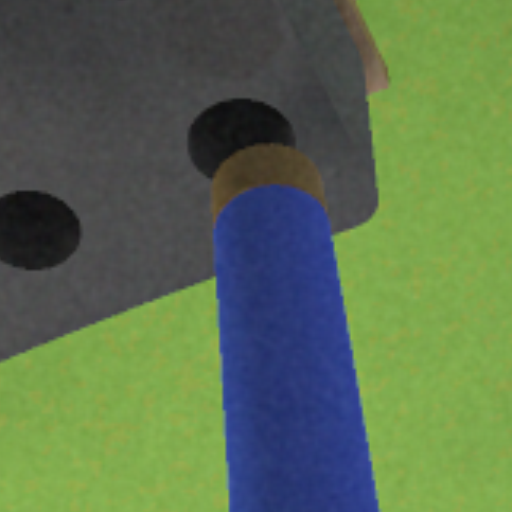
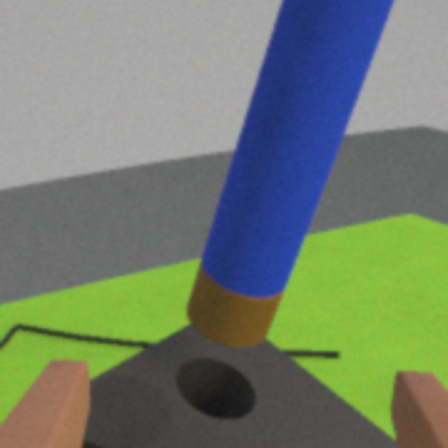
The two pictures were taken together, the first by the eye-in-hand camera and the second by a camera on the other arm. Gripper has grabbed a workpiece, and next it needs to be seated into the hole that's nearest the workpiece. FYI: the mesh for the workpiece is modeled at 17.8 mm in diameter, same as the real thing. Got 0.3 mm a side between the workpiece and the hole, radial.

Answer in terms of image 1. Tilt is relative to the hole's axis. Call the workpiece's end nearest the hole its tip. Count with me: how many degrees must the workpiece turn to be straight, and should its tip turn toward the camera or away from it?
3 degrees, toward the camera.

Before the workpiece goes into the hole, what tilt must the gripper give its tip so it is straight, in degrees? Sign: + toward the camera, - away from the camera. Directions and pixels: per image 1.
+3°

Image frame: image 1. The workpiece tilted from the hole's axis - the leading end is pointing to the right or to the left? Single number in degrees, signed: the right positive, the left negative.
-4

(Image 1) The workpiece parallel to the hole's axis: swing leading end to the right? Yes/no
Yes

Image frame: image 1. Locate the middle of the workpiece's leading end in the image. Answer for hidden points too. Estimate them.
(266, 187)

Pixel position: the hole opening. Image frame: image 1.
(241, 143)

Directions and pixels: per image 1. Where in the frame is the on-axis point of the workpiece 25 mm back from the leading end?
(277, 276)

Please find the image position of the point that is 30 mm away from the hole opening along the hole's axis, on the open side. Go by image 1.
(237, 247)

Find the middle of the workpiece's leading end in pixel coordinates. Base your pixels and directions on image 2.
(226, 322)

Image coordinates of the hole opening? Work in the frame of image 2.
(216, 388)

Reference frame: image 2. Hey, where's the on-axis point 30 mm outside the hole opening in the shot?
(266, 282)

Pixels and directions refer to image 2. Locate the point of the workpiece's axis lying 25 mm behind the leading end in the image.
(261, 221)

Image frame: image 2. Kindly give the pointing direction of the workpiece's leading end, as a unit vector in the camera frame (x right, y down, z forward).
[-0.26, 0.75, 0.60]

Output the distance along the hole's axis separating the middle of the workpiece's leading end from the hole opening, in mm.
15.5

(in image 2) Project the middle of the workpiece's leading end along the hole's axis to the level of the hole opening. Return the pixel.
(202, 374)

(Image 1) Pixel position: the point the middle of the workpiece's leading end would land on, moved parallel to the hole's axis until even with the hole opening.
(266, 137)

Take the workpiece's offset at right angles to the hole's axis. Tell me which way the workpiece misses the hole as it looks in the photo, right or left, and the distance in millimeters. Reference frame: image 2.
Left, 3.9 millimeters

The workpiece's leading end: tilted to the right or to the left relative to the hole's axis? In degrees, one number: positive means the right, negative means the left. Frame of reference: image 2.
5

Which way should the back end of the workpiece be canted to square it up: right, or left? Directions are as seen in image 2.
It should be canted right.
